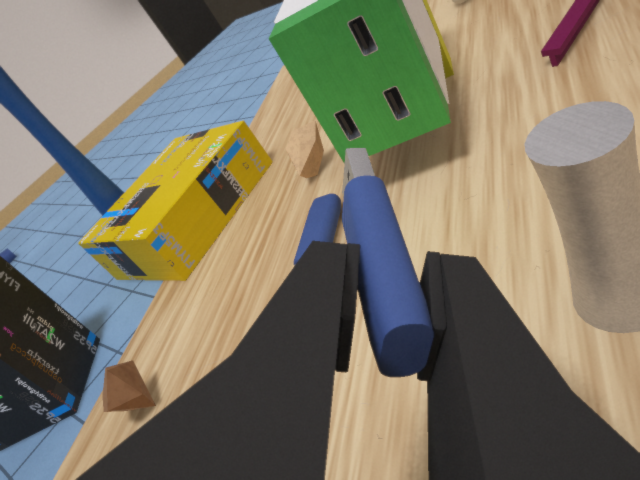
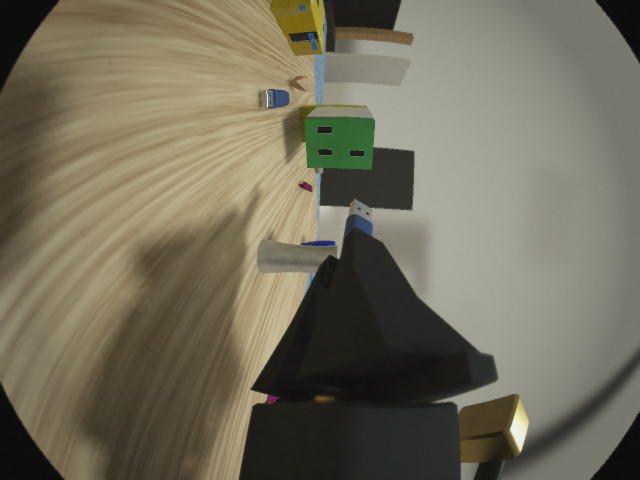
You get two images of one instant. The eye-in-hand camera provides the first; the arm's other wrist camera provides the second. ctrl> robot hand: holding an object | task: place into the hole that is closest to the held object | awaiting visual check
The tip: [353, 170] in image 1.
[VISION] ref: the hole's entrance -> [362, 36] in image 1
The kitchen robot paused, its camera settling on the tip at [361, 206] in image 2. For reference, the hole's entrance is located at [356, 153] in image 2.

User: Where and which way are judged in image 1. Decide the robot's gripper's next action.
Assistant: Tilt the object's rear end 12 degrees to the left, pivoting on its tip. Turn it 32 degrees anticlockwise, as seen from its rear end. Shift the object 1.3 mm to the left and 0.9 mm away from the viewer. Then guide it straight in.
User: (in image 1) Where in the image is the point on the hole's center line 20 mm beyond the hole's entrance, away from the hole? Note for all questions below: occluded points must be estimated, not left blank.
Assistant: [360, 60]
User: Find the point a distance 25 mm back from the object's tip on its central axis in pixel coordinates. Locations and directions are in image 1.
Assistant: [374, 243]
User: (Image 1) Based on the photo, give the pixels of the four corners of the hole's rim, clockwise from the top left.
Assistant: [347, 22], [361, 15], [377, 49], [364, 55]
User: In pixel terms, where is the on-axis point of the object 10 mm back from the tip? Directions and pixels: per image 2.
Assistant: [360, 219]
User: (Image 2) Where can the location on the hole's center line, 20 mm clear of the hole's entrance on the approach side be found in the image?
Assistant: [357, 161]
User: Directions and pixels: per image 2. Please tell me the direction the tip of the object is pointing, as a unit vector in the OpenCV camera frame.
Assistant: [0.17, -0.77, 0.61]
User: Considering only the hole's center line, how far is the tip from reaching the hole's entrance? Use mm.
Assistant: 83.2 mm
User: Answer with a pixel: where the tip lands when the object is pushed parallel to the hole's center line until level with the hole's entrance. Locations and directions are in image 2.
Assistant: [356, 155]
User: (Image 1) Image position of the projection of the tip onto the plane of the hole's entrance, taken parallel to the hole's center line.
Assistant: [367, 33]
